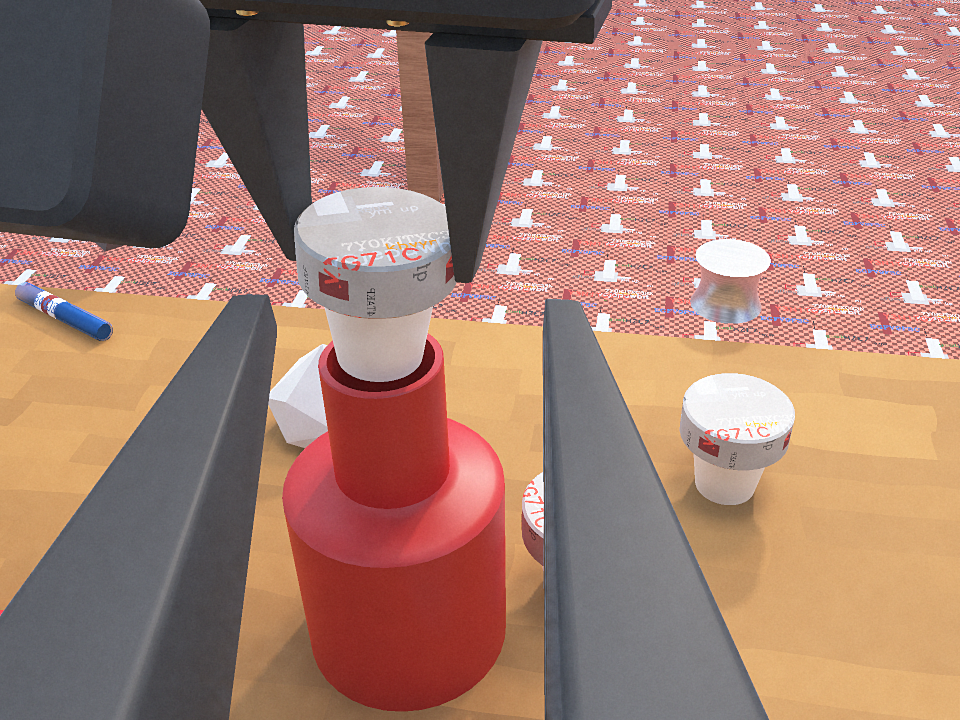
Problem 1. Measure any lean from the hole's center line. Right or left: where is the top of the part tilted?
right
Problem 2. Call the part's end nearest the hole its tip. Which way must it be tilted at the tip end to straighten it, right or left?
right
